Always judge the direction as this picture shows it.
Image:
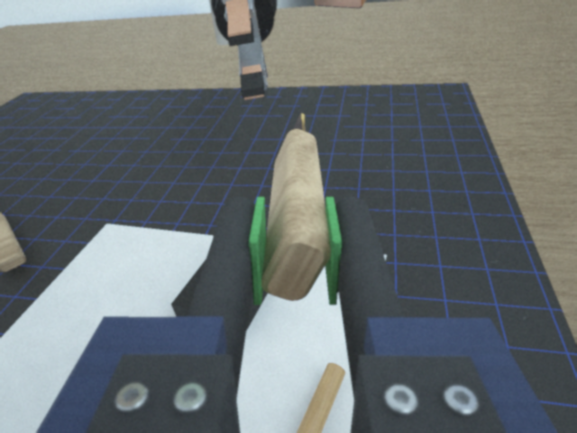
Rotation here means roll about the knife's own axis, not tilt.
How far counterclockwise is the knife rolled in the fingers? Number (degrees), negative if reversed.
-24
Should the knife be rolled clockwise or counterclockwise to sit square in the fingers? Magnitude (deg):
24° counterclockwise
